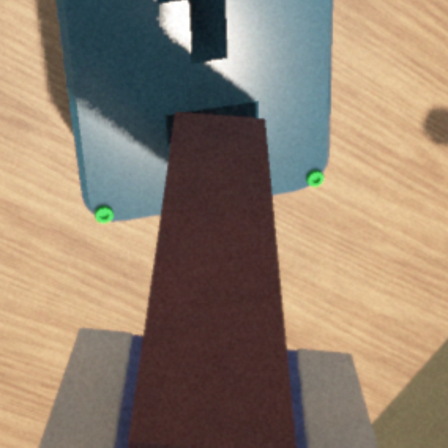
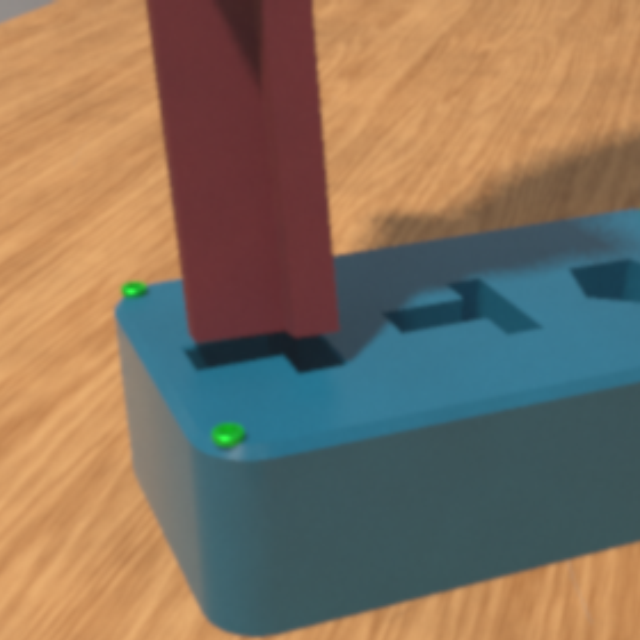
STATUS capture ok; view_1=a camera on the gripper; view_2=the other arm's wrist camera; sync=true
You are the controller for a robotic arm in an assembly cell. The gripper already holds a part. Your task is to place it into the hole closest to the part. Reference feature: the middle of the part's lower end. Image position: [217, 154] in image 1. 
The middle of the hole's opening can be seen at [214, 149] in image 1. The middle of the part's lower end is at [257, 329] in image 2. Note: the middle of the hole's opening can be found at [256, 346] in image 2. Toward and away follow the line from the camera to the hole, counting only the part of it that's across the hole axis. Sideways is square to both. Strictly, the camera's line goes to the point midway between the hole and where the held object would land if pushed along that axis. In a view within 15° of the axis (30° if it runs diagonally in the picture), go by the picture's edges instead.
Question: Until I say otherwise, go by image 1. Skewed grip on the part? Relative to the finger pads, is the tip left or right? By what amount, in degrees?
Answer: 0°

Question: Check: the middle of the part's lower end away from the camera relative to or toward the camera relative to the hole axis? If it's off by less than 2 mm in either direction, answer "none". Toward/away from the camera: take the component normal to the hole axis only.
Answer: none

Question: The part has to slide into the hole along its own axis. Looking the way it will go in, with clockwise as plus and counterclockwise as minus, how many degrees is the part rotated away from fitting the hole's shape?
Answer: +6°

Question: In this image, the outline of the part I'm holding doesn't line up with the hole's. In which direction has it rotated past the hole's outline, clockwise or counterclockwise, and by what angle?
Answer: Clockwise, 6°.

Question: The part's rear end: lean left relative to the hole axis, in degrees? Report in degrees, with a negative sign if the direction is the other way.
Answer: 14
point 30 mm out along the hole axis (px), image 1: [244, 213]
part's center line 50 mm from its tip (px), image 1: [213, 279]
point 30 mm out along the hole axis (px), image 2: [249, 183]
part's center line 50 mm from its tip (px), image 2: [225, 28]
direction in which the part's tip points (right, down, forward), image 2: [0.09, 0.93, 0.36]
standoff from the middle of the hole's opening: 3.3 mm
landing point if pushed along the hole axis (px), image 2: [258, 346]
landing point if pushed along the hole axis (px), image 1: [214, 147]
